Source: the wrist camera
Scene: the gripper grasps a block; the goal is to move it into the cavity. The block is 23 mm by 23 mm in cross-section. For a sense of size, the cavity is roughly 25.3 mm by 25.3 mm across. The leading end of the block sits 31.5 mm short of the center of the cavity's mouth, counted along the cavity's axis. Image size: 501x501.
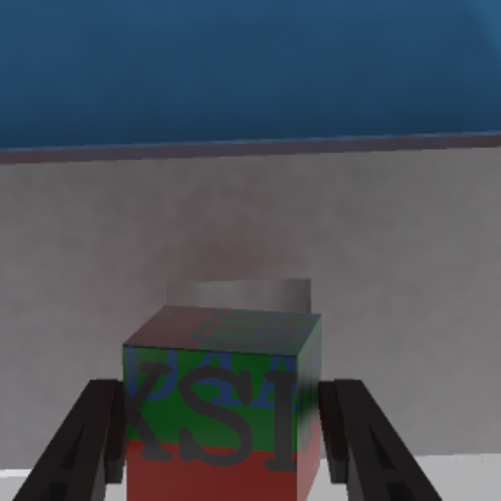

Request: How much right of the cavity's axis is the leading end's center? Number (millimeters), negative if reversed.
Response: -0.1

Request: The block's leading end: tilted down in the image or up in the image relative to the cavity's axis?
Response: Up

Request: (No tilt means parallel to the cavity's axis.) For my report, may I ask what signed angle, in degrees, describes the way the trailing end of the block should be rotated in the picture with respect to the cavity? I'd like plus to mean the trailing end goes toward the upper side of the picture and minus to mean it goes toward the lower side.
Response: +5°

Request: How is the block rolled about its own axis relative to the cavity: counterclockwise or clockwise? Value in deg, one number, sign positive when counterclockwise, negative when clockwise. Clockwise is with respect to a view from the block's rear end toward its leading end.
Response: -2

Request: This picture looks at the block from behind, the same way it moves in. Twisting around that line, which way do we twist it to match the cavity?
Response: Counterclockwise.

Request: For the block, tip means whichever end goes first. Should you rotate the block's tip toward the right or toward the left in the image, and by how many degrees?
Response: Toward the left, 14°

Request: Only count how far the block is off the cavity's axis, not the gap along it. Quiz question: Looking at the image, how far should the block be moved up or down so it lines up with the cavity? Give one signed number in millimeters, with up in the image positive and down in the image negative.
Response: -2.4 mm

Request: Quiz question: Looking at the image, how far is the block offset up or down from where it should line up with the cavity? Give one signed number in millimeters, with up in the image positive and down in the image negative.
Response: +2.4 mm
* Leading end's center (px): (242, 385)
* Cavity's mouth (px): (239, 353)
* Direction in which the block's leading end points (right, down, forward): [0.24, -0.25, 0.94]
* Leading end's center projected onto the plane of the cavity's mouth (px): (238, 339)
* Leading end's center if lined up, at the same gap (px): (243, 400)
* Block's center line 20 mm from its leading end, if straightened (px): (246, 424)
